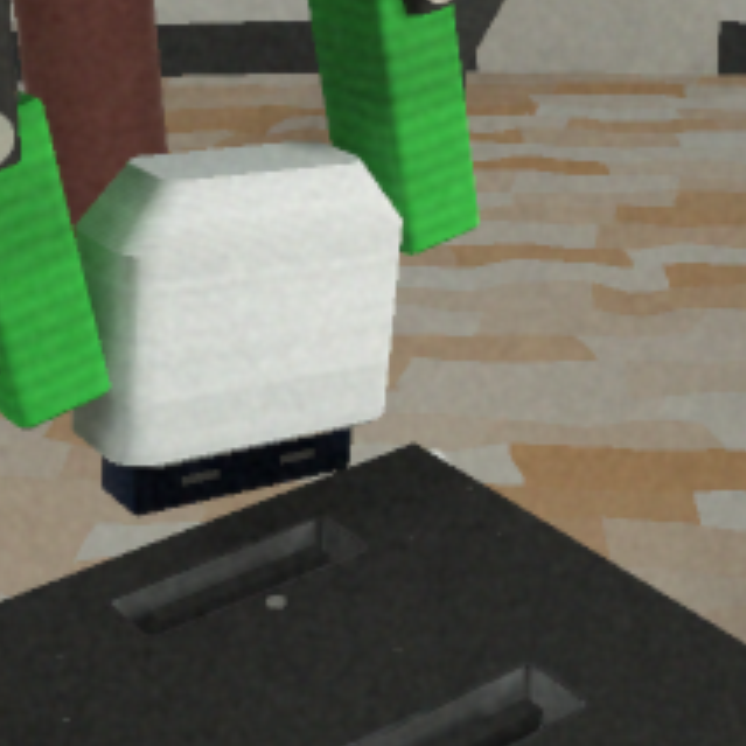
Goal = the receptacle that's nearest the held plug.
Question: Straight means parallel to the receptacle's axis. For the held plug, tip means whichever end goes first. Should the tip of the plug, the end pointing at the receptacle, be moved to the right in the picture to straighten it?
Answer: Yes
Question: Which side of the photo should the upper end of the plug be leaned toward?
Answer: The left.
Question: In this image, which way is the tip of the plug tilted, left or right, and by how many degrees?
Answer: Left, 8 degrees
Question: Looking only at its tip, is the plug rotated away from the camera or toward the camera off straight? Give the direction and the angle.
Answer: Toward the camera, 3°
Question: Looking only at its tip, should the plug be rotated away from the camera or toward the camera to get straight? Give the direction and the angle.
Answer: Away from the camera, 3°
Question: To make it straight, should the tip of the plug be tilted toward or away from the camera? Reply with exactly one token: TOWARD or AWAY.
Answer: AWAY
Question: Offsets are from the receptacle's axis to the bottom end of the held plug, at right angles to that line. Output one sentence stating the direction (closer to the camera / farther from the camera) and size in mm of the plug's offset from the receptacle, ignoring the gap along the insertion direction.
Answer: The plug is 1.3 mm farther from the camera.
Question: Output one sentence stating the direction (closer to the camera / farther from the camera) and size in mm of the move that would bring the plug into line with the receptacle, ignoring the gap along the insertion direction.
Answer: Move it 1.3 mm closer to the camera.
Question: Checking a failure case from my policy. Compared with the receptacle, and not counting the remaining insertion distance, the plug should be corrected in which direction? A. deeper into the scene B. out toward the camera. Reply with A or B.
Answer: B
